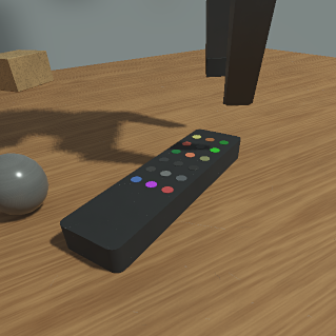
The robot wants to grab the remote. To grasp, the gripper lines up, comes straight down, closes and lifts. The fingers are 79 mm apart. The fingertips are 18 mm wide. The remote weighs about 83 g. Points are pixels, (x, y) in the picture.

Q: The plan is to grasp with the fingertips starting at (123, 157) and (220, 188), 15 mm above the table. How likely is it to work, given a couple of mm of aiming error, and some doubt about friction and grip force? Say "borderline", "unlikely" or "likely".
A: borderline
